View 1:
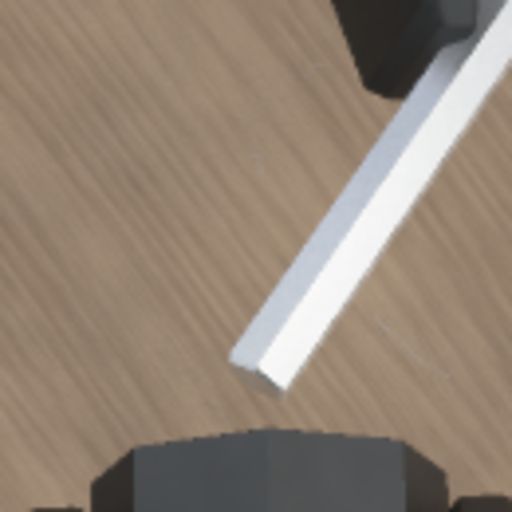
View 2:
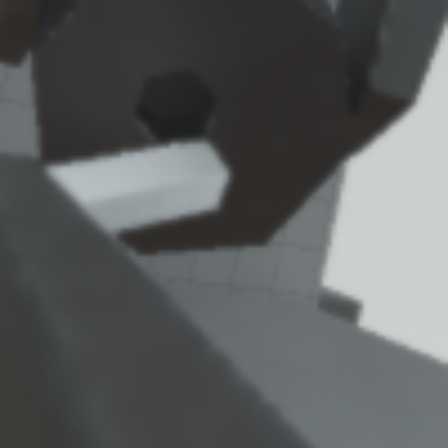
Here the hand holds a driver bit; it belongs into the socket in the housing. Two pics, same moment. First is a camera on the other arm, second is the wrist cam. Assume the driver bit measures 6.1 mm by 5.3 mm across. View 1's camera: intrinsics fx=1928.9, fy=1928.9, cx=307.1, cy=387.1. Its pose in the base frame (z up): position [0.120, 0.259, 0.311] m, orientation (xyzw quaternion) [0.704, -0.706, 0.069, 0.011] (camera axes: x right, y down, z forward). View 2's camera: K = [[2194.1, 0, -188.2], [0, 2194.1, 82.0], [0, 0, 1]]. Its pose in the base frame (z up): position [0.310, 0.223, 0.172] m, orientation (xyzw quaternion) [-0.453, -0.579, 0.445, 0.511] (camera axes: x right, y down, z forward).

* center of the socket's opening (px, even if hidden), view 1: x=282, y=478
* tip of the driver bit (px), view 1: x=254, y=381
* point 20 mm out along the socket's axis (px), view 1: x=275, y=240
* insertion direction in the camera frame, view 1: [0.03, 0.95, -0.30]
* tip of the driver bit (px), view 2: x=197, y=176
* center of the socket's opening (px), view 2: x=176, y=110
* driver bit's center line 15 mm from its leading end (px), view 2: x=97, y=196
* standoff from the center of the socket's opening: 9 mm
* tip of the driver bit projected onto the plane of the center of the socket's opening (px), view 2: x=191, y=141
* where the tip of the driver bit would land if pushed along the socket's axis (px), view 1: x=256, y=486

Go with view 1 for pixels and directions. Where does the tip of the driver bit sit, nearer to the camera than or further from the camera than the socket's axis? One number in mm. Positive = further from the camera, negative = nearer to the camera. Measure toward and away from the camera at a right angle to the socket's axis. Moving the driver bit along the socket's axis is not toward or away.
2

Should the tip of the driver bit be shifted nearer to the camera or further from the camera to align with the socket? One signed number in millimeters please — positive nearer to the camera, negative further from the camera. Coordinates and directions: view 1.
2

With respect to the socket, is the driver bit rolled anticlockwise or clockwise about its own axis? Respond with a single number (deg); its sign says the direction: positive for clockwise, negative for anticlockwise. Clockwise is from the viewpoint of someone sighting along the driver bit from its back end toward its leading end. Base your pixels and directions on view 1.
-1

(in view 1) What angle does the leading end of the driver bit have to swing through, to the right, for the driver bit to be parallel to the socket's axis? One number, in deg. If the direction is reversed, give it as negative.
35

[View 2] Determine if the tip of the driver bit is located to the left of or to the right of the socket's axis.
right
